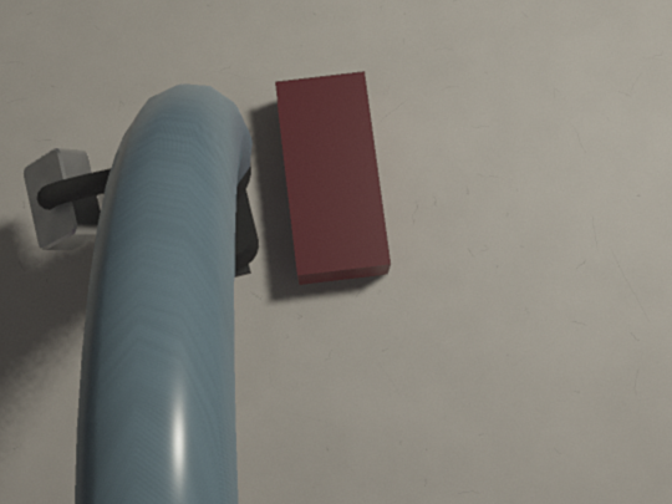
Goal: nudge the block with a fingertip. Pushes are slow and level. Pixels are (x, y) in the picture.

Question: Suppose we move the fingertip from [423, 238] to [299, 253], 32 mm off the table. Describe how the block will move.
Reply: It slides, and turns clockwise by about 40° (seen from above).
